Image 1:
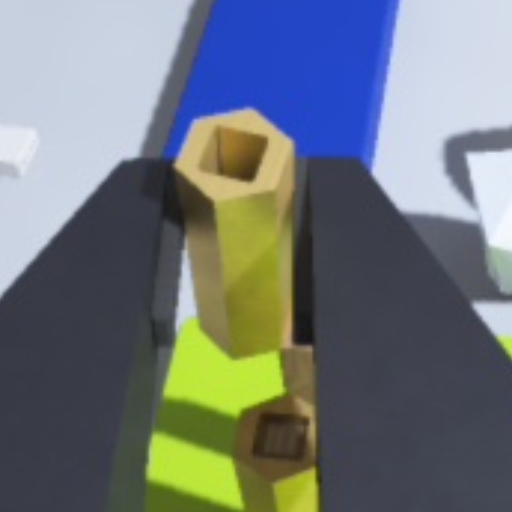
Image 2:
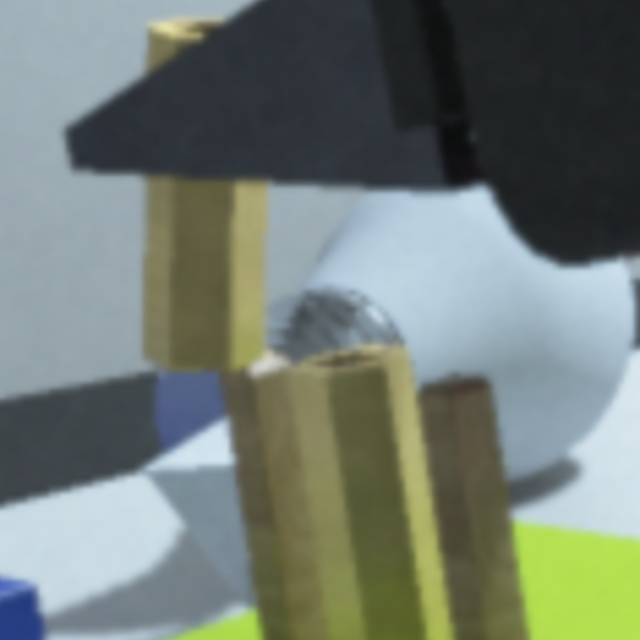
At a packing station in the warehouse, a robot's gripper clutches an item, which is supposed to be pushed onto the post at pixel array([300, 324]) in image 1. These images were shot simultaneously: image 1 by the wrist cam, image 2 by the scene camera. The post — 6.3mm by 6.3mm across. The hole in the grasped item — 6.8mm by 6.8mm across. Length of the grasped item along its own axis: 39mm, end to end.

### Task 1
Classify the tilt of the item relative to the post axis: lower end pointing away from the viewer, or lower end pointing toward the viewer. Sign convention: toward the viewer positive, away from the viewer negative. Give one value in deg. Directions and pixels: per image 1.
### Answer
-10
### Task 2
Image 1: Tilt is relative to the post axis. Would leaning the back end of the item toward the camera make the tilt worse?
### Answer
Yes
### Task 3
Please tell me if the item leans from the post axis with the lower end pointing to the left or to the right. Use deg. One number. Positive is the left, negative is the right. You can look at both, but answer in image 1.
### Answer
+3
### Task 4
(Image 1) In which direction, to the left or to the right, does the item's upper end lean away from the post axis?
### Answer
Right
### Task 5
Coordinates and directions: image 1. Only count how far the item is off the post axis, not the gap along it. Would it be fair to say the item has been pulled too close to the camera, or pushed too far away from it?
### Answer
pushed
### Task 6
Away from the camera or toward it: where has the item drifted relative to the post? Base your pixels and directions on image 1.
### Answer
Away from it
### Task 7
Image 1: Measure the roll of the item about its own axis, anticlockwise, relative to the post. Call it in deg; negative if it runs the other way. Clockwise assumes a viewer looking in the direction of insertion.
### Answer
-9
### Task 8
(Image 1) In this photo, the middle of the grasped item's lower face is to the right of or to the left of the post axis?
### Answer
Left
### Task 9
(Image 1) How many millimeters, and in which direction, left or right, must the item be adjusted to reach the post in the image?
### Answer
7 mm, right
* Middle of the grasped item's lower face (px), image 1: (247, 319)
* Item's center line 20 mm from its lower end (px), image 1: (240, 242)
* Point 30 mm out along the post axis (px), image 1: (279, 174)
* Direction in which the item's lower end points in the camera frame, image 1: [0.06, 0.58, 0.81]
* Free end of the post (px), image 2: (253, 357)
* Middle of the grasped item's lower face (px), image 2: (203, 360)
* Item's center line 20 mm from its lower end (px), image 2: (206, 189)
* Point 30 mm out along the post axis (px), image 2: (213, 104)
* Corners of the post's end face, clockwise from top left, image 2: (221, 361), (258, 350), (284, 353), (248, 364)
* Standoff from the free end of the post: 2 mm
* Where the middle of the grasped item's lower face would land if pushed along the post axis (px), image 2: (205, 373)
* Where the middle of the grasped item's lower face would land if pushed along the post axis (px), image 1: (248, 326)
